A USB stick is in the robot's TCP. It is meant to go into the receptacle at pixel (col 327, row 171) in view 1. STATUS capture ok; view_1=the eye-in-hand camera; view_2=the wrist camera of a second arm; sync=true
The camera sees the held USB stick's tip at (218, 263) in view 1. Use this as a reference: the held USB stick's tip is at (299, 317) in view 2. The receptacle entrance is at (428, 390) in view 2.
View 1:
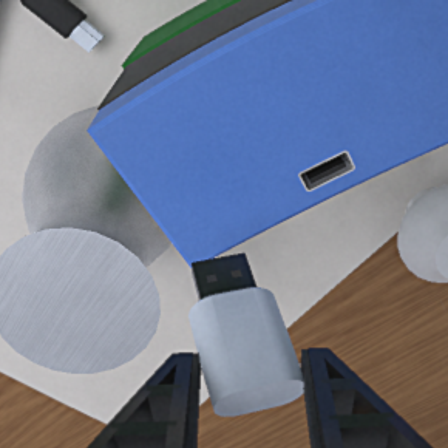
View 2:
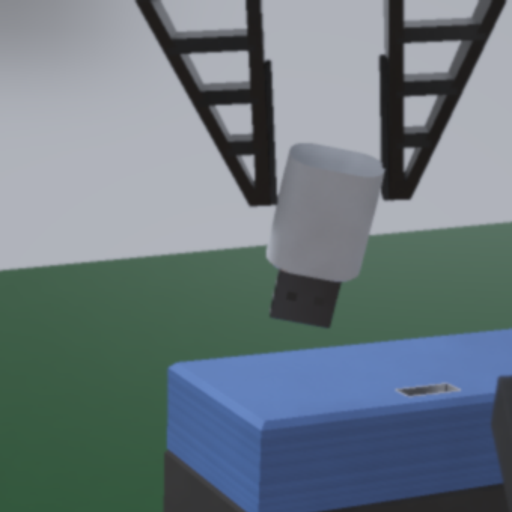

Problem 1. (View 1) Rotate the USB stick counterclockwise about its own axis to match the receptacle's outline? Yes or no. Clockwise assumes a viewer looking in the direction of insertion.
Yes
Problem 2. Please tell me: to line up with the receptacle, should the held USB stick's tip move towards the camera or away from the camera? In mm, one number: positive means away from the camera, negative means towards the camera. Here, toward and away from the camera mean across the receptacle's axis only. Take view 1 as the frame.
-5.3
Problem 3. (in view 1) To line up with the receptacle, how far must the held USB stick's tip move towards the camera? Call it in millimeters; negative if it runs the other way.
5.3
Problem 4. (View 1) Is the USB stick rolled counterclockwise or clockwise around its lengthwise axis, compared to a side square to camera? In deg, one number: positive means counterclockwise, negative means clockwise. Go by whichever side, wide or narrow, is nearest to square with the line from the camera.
-10
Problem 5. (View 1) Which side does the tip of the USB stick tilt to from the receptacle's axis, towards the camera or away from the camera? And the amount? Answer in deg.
19° towards
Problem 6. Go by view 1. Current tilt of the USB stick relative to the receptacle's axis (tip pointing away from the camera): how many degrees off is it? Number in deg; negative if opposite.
-19
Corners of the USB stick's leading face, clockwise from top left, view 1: (190, 261), (245, 251), (244, 265), (191, 275)
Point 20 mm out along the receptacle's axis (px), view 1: (348, 206)
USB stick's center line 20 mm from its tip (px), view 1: (241, 337)
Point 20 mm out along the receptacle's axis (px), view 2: (435, 295)
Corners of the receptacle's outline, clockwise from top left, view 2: (396, 389), (446, 383), (459, 390), (408, 396)
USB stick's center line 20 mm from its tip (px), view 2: (321, 227)
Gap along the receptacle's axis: 17.7 mm
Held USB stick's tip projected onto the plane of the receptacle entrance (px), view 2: (296, 404)
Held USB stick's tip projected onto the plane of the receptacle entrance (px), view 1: (214, 226)
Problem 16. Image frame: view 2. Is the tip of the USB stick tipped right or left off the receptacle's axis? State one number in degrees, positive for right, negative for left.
-10
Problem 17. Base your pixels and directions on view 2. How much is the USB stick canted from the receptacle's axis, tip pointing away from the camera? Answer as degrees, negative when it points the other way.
17
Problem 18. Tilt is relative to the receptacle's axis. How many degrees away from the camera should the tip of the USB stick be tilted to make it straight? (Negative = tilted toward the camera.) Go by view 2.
-17°
